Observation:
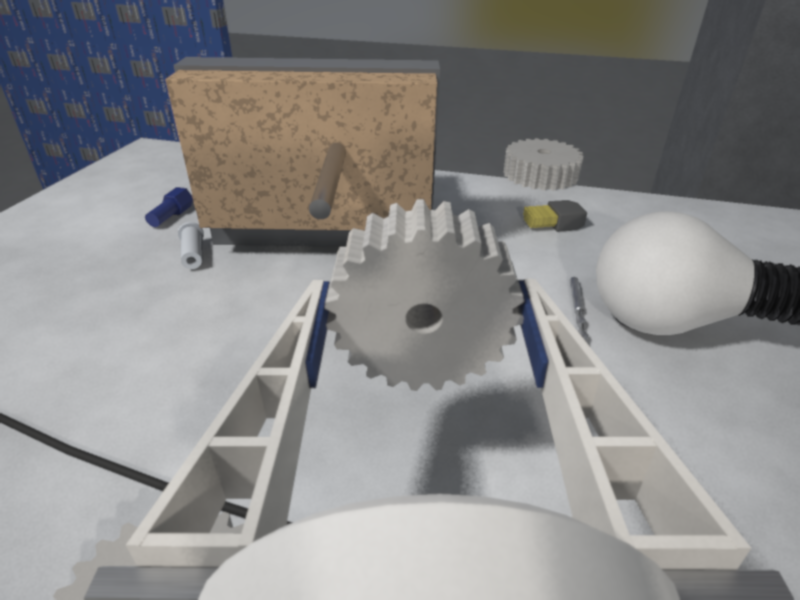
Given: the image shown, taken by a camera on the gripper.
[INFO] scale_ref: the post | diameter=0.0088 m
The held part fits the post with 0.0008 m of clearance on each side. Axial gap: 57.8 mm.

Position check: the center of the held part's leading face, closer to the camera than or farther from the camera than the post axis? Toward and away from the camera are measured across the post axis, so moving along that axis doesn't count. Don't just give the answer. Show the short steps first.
Leading end at (422, 283), post at (319, 209)
Gap along the axis ≈ 57.8 mm
Pushed straight on, it lands at (420, 199)
Its miss has a component of 24.5 px closer to the camera
Scale that way ≈ 2.31 px/mm
Offset = 24.5 / 2.31 = 10.6 mm
=> closer

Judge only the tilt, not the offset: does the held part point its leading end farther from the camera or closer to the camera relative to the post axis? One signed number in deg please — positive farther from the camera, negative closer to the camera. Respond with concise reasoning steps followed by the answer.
If it were straight, the held part would be seen about 34° from end-on
It's seen about 33° from end-on
Its tail end leans 34 - 33 = 1° closer to the camera, so its leading end points farther from the camera
=> 1

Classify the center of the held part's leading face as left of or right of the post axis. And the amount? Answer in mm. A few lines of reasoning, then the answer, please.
Leading end at (422, 283), post at (319, 209)
Gap along the axis ≈ 57.8 mm
Pushed straight on, it lands at (420, 199)
Its miss has a component of 97.9 px right
Scale that way ≈ 2.55 px/mm
Offset = 97.9 / 2.55 = 38.4 mm
=> right, 38.4 mm
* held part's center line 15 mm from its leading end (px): (423, 311)
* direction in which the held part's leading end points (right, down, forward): [0.02, -0.56, 0.83]
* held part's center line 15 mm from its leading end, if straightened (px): (423, 313)
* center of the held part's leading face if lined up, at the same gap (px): (294, 294)
